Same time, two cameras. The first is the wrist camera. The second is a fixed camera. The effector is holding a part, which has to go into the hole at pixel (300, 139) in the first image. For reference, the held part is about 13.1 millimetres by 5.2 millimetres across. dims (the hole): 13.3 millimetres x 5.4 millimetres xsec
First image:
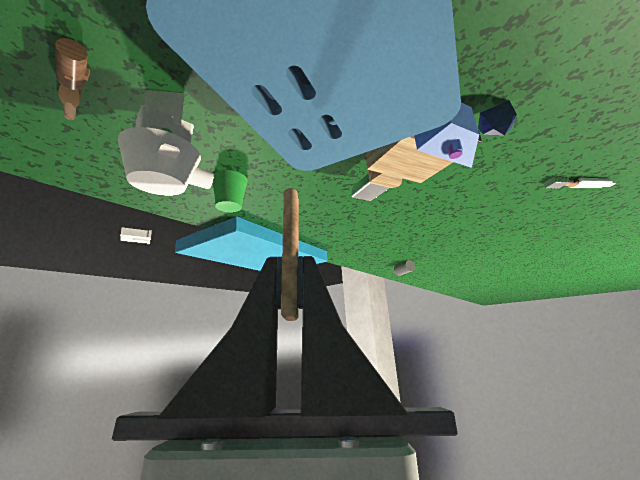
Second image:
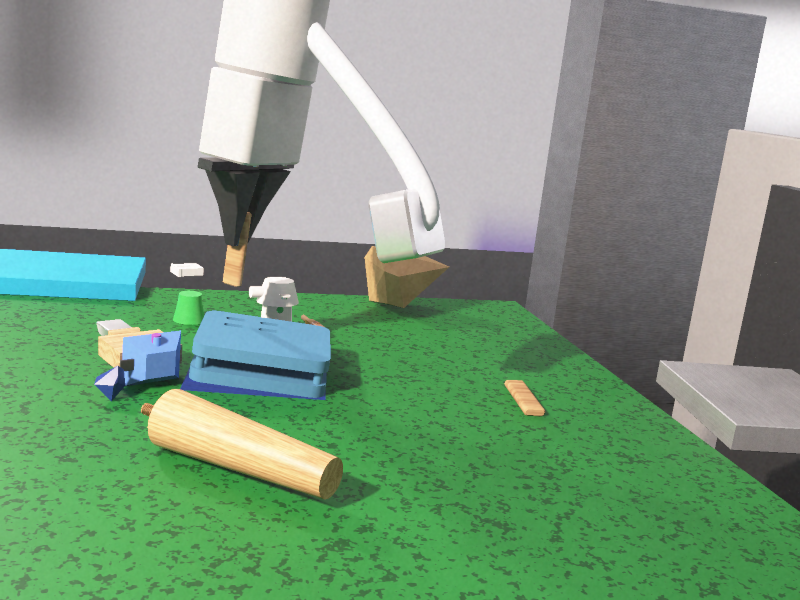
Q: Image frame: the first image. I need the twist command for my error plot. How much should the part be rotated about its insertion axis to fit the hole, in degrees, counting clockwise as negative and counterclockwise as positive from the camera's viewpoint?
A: 27°

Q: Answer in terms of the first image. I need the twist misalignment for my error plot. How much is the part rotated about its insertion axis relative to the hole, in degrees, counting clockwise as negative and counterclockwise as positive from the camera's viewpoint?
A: -27°

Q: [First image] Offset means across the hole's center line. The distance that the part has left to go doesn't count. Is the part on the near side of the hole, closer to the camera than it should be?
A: No

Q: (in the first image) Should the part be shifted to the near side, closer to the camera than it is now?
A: Yes

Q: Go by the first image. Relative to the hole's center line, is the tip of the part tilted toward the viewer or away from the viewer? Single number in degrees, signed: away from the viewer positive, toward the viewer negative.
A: 0
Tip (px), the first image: (291, 195)
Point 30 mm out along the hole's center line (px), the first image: (300, 206)
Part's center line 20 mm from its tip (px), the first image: (290, 242)
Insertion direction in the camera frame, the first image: [-0.03, -0.92, 0.38]
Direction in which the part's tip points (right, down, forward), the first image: [-0.03, -0.92, 0.38]
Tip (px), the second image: (231, 284)
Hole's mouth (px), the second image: (236, 319)
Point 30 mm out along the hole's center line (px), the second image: (243, 273)
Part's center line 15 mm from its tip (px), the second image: (235, 261)
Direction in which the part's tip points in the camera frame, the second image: [-0.18, 0.95, 0.24]
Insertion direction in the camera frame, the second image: [-0.18, 0.95, 0.24]
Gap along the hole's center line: 19.6 mm
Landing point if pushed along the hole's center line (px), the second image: (227, 314)
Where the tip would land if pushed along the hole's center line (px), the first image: (291, 155)

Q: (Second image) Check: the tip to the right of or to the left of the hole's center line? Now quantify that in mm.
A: 6.0 mm left

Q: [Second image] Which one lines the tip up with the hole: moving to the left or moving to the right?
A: Right
